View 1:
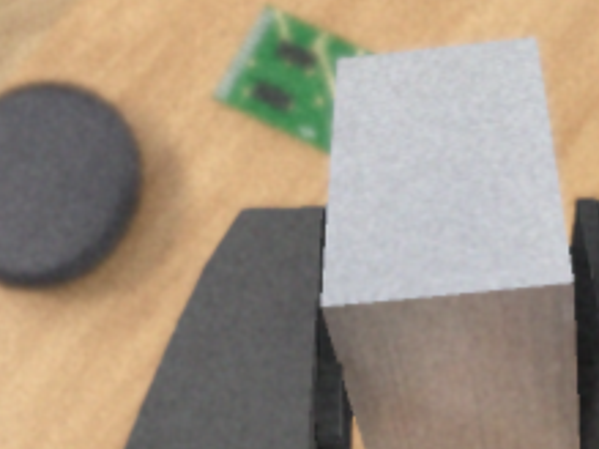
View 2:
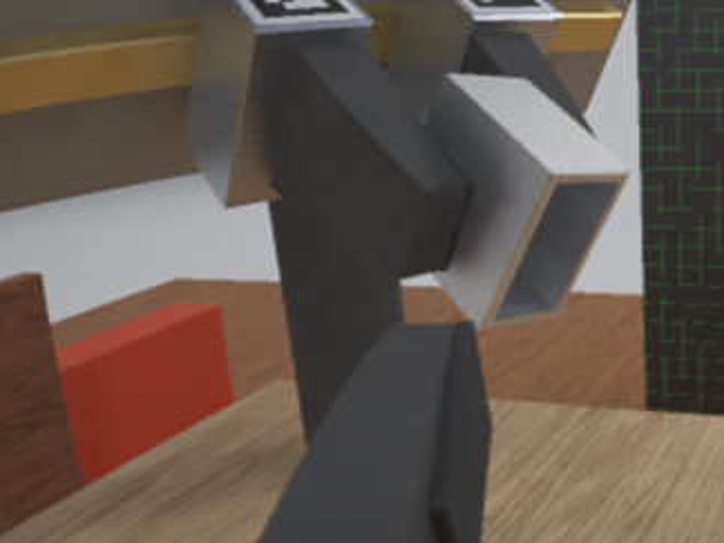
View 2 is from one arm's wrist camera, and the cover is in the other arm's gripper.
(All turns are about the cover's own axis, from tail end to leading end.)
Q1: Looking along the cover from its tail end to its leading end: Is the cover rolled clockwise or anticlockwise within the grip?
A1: anticlockwise

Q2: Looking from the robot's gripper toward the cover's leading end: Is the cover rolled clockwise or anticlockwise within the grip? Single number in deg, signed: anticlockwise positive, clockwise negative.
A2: 7

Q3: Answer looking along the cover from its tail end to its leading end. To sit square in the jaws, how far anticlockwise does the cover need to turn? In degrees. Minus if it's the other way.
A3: -7

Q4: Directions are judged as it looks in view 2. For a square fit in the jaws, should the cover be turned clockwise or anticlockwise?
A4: anticlockwise

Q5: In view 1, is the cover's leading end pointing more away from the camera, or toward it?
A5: away
